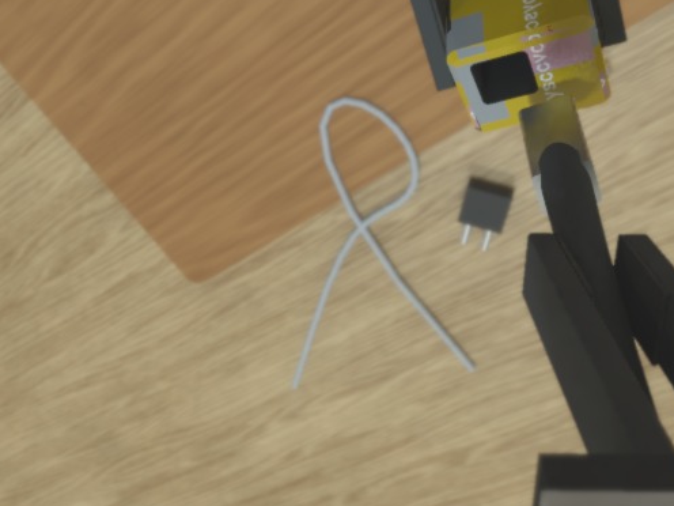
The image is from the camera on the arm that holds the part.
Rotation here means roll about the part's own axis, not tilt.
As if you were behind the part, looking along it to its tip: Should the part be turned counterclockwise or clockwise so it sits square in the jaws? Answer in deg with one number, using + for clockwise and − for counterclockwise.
23
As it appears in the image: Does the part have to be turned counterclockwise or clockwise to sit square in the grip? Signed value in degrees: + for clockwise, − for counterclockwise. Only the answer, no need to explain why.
23
